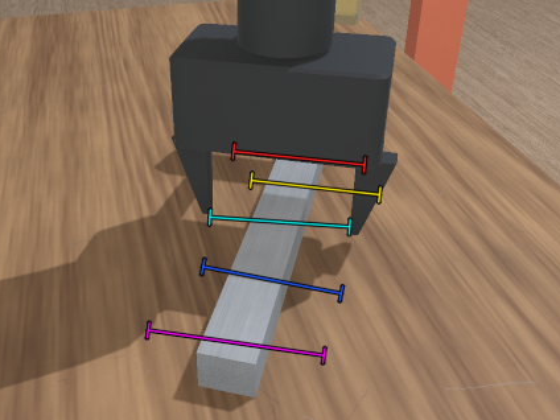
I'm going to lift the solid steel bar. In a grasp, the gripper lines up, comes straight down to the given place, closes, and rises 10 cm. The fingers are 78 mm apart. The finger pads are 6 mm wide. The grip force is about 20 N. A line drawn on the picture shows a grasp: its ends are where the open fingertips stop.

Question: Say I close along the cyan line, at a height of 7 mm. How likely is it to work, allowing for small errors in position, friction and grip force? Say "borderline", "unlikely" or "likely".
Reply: likely
